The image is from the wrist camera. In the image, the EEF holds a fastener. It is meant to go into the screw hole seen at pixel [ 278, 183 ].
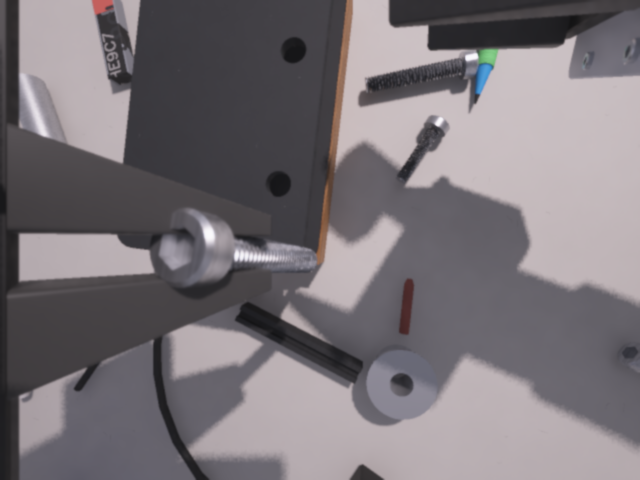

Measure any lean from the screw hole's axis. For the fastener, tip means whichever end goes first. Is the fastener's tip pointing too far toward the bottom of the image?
Yes
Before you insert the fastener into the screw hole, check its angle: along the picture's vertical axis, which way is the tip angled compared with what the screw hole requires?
Down
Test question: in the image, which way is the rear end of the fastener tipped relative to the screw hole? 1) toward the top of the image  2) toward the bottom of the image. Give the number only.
1
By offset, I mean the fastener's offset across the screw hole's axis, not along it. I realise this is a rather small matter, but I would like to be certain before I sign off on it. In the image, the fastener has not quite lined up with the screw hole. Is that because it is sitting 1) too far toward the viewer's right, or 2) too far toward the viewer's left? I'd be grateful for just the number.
1
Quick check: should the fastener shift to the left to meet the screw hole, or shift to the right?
It should shift to the left.
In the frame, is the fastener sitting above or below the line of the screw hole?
Below
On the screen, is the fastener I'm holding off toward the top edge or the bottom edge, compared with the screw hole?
bottom
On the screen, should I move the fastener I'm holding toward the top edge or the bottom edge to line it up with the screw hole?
top
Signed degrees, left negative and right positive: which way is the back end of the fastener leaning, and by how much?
-11°
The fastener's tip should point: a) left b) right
a
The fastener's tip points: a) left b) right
b
